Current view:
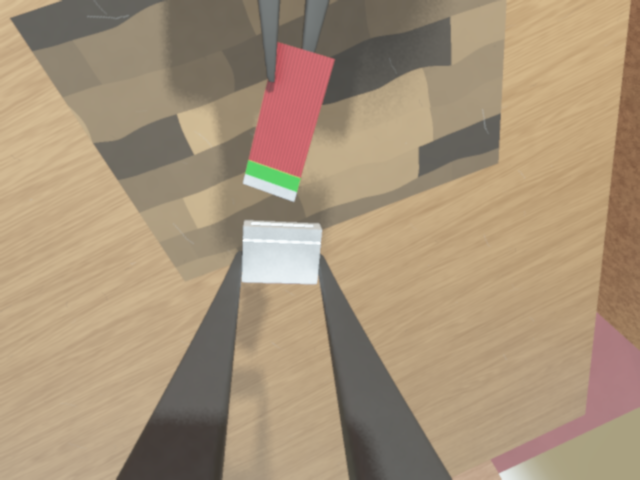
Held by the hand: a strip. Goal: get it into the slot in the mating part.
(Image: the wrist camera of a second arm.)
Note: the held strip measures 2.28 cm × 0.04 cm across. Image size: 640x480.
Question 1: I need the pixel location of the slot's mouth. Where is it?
(282, 225)
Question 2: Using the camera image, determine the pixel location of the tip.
(268, 192)
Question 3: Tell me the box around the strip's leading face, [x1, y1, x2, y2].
[244, 183, 293, 201]
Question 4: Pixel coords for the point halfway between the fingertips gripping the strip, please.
(286, 83)
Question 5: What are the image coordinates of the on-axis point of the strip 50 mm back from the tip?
(301, 65)
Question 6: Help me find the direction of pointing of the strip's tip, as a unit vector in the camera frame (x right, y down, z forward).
[-0.28, 0.90, 0.34]
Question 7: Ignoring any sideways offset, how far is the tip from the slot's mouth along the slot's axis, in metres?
0.010 m
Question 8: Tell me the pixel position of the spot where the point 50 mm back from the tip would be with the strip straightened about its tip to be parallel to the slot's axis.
(274, 59)
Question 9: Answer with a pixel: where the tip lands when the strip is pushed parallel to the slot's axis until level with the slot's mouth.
(267, 215)
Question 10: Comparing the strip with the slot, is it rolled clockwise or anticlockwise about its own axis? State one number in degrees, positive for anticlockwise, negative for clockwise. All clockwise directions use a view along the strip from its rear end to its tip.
-20.6
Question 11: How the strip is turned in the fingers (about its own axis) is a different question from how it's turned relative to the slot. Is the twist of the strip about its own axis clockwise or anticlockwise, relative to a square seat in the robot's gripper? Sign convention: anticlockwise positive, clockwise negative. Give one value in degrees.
-23.7
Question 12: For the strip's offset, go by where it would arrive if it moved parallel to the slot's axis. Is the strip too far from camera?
Yes
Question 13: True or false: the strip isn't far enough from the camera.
False
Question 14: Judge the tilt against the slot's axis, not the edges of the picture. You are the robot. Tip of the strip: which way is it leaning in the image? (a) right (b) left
b
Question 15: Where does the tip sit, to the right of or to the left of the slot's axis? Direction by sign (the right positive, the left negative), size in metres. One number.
-0.006
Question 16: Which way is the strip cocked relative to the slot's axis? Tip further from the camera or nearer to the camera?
further
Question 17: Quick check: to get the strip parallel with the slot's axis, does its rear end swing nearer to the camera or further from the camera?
further
